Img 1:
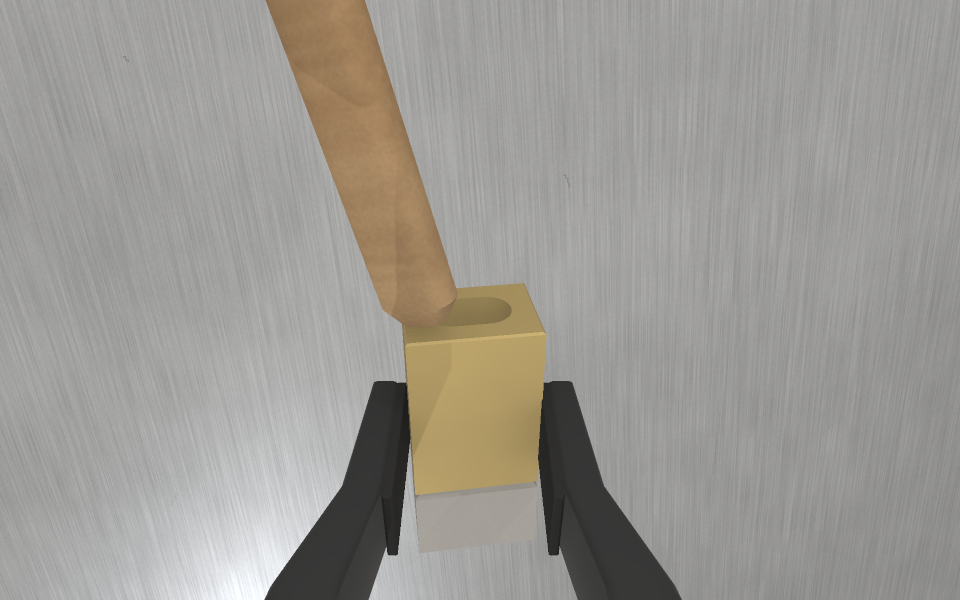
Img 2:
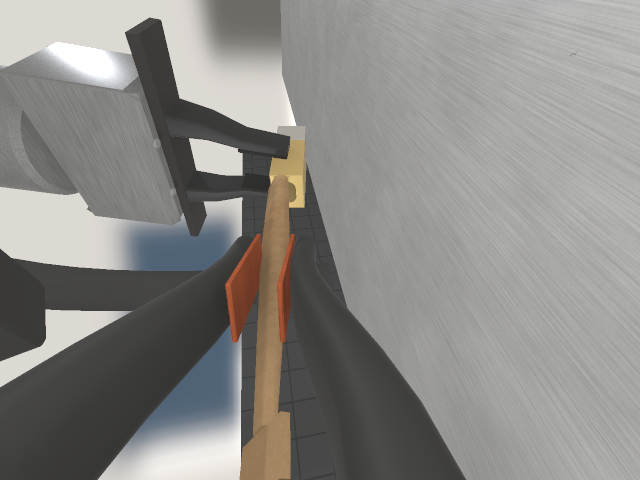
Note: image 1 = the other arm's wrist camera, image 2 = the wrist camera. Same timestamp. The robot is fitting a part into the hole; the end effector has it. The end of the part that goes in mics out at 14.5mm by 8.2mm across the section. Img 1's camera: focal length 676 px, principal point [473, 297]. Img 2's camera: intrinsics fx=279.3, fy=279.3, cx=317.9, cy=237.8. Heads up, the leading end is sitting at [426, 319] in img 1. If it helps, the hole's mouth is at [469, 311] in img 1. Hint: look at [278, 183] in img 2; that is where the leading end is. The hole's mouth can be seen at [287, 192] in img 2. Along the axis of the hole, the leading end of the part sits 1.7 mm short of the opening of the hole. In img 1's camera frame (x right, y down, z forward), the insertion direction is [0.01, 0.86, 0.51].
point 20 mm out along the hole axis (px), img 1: [468, 211]
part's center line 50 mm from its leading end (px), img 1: [324, 27]
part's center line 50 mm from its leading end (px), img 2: [275, 234]
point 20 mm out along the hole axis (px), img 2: [285, 217]
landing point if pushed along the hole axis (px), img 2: [278, 181]
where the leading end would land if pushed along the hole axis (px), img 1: [426, 327]
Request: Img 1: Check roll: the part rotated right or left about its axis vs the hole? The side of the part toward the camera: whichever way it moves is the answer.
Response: left
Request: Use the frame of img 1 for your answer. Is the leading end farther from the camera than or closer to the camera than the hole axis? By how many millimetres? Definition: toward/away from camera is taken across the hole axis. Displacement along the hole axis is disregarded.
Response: closer, 5 mm
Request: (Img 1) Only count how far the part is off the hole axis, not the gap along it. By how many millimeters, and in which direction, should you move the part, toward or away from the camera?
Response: 5 mm away from the camera
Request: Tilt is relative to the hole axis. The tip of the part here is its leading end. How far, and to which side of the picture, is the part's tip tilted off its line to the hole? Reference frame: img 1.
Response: 15° to the right
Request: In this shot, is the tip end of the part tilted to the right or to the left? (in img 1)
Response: It's tilted to the right.
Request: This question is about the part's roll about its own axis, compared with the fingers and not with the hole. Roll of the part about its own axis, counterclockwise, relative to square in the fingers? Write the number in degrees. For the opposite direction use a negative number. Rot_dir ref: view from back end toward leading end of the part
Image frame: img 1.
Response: -31
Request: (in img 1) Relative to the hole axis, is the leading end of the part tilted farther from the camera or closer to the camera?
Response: closer
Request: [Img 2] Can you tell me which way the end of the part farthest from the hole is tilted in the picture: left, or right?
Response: Right
